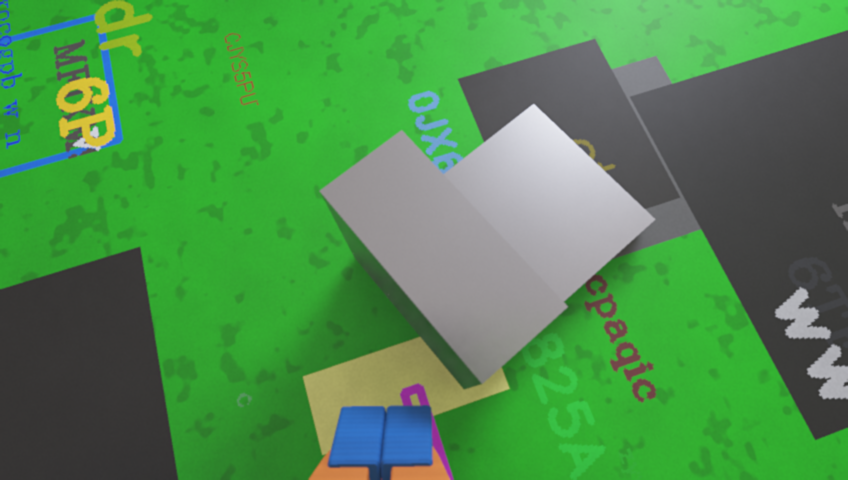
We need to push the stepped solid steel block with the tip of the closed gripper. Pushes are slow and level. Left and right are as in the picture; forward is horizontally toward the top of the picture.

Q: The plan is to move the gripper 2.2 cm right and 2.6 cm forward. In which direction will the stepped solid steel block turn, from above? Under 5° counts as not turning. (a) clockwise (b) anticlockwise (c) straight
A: b
